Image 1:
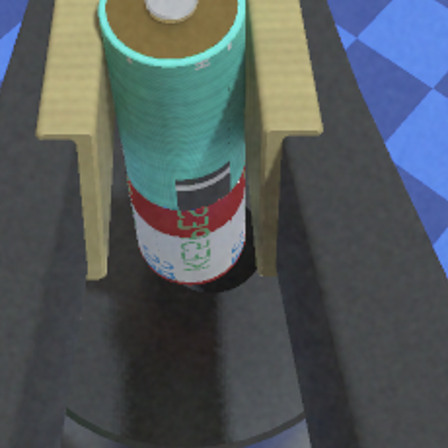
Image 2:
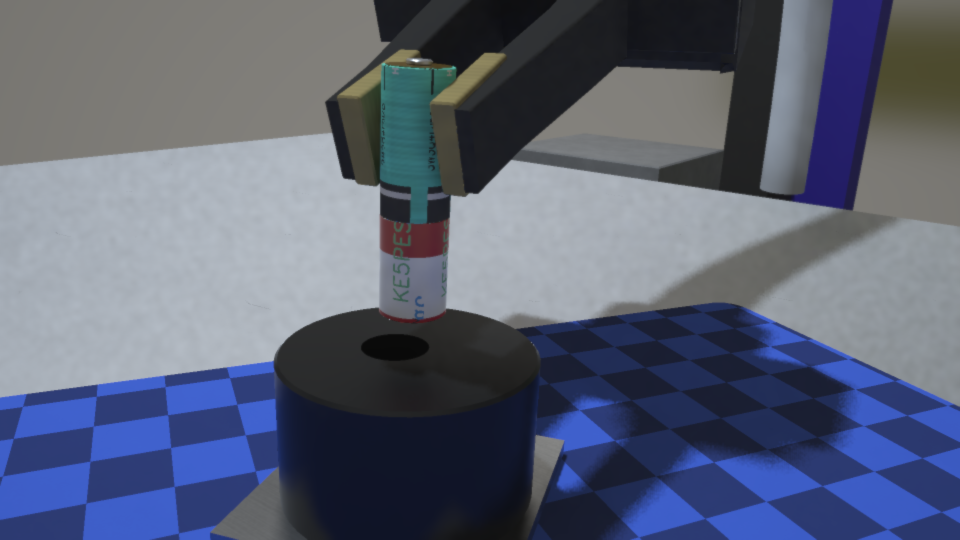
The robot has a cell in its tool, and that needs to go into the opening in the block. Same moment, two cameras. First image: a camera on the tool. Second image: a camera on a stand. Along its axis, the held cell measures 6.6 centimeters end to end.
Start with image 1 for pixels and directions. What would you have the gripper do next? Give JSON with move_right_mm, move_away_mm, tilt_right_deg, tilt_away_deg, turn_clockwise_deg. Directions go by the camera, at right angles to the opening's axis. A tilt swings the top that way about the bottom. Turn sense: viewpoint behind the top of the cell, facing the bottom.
{"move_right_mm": 3.5, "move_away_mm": 3.1, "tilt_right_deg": 2, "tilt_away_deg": -1, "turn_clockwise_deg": 0}
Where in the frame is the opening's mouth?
(211, 242)
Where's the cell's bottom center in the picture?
(191, 234)
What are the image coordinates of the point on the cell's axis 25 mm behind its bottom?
(185, 162)
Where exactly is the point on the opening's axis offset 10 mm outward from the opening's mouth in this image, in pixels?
(212, 218)
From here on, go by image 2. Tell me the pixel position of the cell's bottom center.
(412, 310)
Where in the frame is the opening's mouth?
(395, 346)
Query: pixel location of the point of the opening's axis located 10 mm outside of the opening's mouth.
(395, 312)
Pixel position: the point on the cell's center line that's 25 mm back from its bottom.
(414, 222)
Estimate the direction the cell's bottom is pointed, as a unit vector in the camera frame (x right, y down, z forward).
[-0.05, 0.94, 0.33]
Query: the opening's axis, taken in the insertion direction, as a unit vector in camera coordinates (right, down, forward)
[-0.04, 0.95, 0.30]
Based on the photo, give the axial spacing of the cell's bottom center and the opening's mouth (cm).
1.0
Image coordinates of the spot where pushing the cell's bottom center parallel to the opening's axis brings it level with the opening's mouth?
(412, 345)
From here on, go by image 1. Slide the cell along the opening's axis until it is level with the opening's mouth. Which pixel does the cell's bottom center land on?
(191, 258)
